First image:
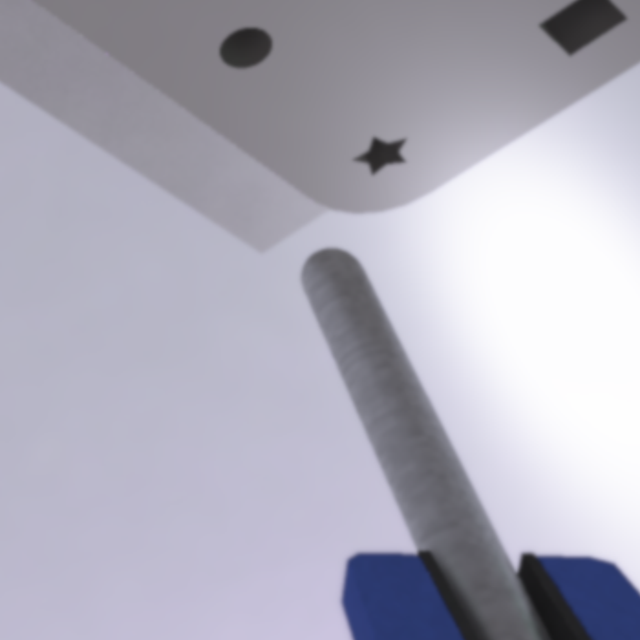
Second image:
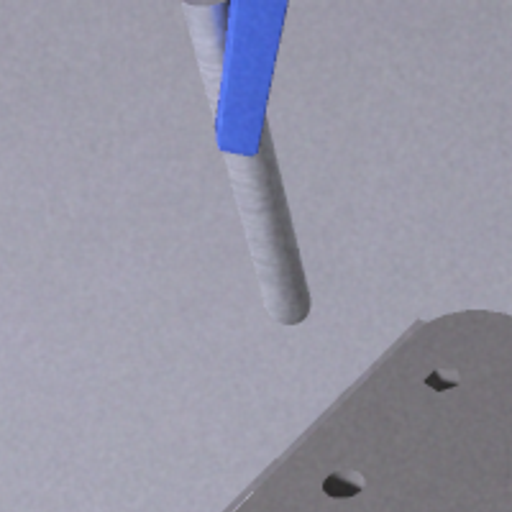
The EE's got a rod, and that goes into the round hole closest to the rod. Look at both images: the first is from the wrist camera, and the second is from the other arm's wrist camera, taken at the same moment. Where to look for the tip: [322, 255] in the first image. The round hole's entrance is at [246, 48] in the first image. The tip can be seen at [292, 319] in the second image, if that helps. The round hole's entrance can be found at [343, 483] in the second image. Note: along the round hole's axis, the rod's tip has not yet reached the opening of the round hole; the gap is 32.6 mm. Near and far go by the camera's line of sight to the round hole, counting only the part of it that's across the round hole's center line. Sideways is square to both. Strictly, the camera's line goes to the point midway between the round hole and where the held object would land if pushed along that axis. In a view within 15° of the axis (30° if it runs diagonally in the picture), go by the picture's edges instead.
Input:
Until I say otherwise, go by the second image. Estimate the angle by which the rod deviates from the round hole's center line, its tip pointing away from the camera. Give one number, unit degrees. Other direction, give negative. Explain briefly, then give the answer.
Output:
If it were straight, the rod would be seen about 56° from end-on
It's seen about 52° from end-on
Its rear end leans 56 - 52 = 4° toward the camera, so its tip points away from the camera
So: 4

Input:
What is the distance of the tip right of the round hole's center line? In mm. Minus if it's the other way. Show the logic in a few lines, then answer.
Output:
Tip at [292, 319], round hole at [343, 483]
Gap along the axis ≈ 32.6 mm
Pushed straight in, it lands at [330, 487]
Its miss has a component of 13.3 px left
Scale that way ≈ 6.22 px/mm
Offset = 13.3 / 6.22 = 2.1 mm
So: -2.1

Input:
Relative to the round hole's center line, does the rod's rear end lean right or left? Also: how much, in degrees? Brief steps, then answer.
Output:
Tip at [292, 319]
30 mm back along its center line: [243, 131]
If it were straight, that would be at [247, 122]
The difference has a component of 5.6 px left
At about 8.04 px/mm, that's 5.6 / 8.04 = 0.7 mm
Its rear end leans asin(0.7 / 30) = 1° that way, so its tip points right
So: Left, 1 deg

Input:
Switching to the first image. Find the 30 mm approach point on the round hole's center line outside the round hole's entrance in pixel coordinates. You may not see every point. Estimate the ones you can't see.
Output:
[315, 222]

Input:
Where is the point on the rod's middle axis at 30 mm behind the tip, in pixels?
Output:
[456, 542]

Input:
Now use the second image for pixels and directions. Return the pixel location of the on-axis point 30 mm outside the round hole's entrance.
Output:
[310, 331]

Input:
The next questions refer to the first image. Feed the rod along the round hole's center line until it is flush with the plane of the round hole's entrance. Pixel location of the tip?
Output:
[245, 60]

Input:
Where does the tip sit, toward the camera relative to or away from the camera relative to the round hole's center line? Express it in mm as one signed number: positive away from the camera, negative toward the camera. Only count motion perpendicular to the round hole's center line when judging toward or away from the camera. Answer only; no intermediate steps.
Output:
2.1

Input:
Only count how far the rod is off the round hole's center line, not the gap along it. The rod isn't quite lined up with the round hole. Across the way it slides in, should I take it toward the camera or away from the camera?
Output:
toward

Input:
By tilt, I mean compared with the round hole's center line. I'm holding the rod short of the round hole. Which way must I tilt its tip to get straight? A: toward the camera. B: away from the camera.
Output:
B
